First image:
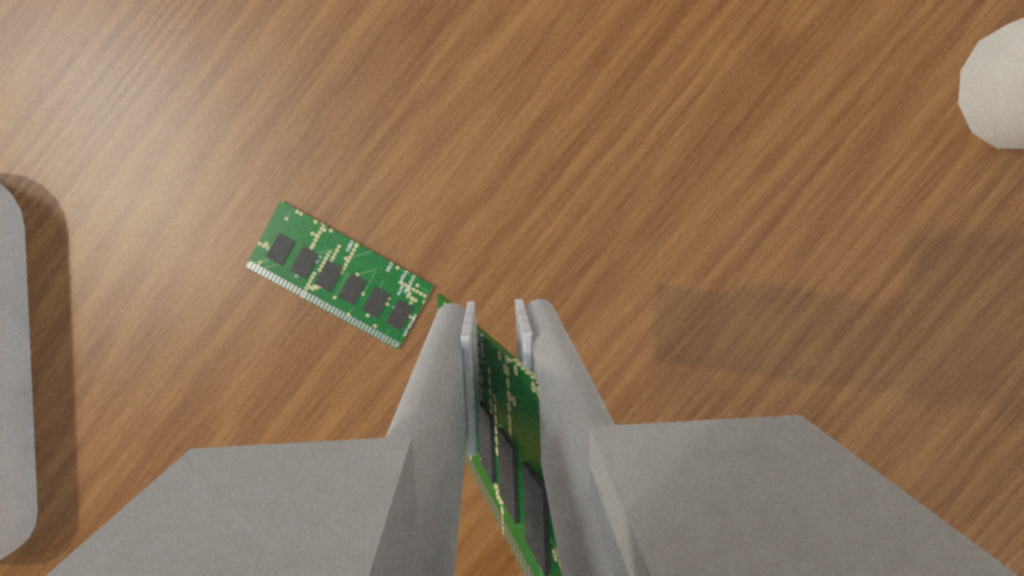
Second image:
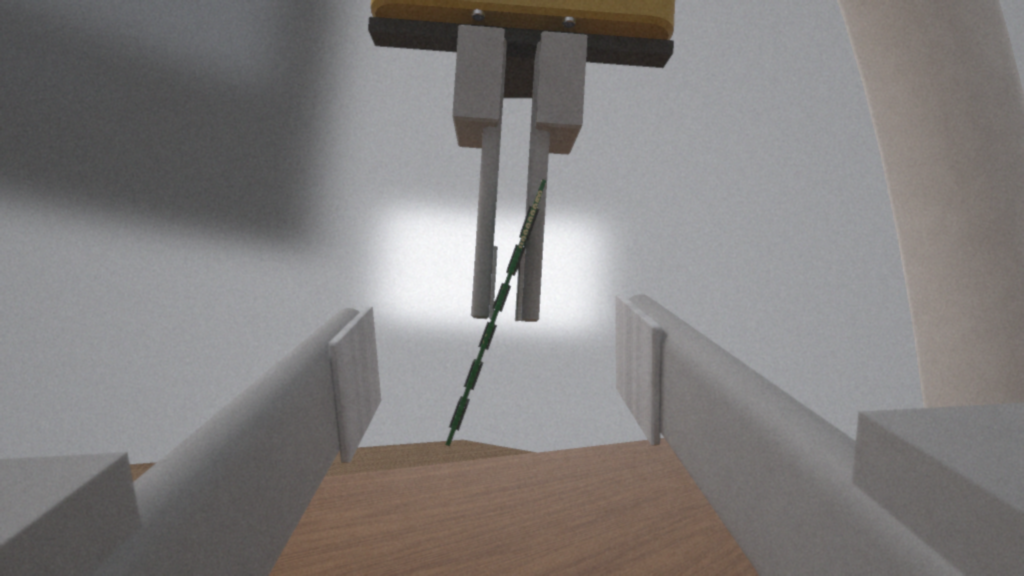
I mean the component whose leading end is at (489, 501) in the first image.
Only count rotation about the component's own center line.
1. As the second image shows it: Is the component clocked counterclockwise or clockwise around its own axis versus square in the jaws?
clockwise
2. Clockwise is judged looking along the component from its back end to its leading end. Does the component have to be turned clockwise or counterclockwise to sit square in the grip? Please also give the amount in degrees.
clockwise, 16°
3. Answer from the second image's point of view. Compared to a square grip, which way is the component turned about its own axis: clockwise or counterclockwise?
clockwise
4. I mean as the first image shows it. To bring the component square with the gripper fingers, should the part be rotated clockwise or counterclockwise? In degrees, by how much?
clockwise, 16°
